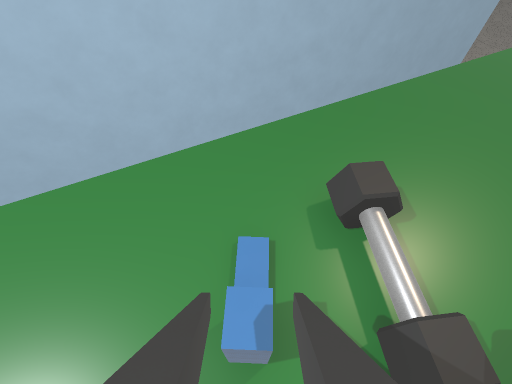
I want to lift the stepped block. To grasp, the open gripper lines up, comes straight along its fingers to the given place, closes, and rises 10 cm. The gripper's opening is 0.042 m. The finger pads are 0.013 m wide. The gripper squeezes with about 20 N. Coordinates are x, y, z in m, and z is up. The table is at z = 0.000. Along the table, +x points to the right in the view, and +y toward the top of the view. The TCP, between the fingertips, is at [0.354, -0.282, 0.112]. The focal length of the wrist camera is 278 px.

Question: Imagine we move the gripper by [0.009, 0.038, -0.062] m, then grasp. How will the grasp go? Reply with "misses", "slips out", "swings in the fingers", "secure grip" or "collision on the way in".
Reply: collision on the way in

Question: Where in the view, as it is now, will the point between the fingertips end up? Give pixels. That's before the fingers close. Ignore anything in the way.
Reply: [263, 274]

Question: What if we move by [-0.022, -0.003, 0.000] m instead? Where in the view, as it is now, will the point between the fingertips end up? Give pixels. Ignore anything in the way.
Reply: [207, 309]

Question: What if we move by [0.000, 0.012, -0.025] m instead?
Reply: [252, 295]

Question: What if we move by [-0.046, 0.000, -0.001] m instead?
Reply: [161, 303]

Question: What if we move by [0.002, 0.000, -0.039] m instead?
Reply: [254, 321]

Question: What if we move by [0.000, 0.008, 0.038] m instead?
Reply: [252, 257]

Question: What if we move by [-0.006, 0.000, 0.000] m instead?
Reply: [240, 303]

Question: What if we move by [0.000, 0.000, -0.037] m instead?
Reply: [251, 320]

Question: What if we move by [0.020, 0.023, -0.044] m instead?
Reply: [281, 286]
